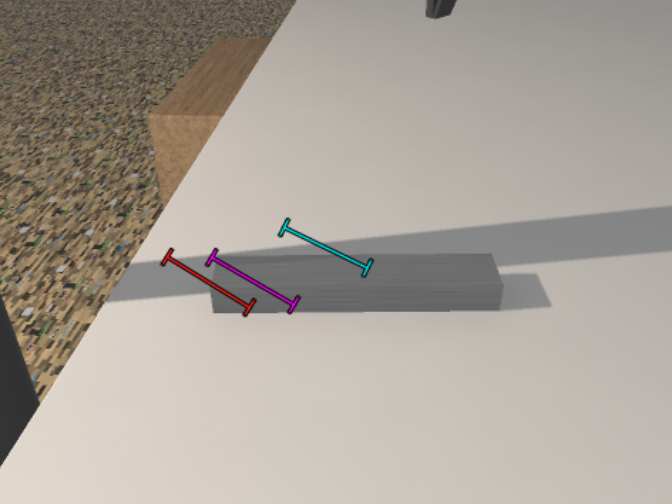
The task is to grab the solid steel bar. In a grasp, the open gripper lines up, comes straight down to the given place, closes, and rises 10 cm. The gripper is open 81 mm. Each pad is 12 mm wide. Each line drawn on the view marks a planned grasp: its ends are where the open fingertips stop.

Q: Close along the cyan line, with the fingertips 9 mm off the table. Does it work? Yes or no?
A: No
